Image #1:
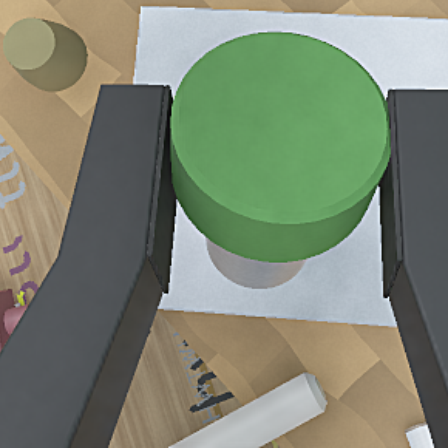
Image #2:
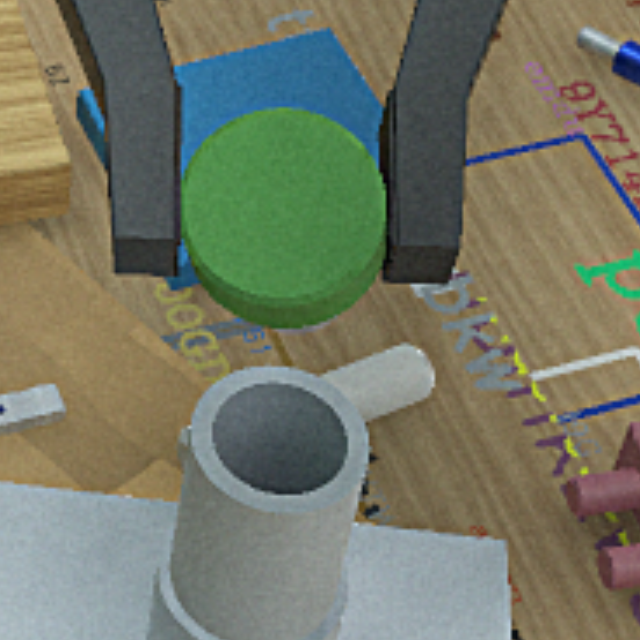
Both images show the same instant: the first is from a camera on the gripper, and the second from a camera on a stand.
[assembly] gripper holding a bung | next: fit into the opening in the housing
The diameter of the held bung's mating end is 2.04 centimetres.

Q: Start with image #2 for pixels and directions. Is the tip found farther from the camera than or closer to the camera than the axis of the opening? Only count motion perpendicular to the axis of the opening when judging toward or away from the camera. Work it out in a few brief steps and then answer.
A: Tip at x=295, y=278, opening at x=279, y=437
Gap along the axis ≈ 24.7 mm
Pushed straight in, it lands at x=276, y=377
Its miss has a component of 58.4 px farther from the camera
Scale that way ≈ 5.14 px/mm
Offset = 58.4 / 5.14 = 11.4 mm
So: Farther

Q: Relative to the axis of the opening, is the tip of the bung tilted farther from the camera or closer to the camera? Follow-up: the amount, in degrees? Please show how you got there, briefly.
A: Tip at x=295, y=278
30 mm back along its center line: x=283, y=221
If it were straight, that would be at x=320, y=144
The difference has a component of 67.5 px closer to the camera
At about 5.22 px/mm, that's 67.5 / 5.22 = 12.9 mm
Its rear end leans asin(12.9 / 30) = 25° that way, so its tip points farther from the camera
So: 25° farther

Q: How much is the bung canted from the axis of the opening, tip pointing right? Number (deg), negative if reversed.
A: +6

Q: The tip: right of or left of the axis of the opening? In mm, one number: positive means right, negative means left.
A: -2.3
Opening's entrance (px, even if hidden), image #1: x=272, y=176
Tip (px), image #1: x=258, y=238
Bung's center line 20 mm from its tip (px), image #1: x=270, y=182
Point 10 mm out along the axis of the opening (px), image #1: x=267, y=173
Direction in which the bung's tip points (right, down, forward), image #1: [-0.11, 0.56, 0.82]
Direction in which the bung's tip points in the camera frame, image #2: [0.17, 0.39, 0.90]
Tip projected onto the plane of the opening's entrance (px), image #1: x=272, y=236
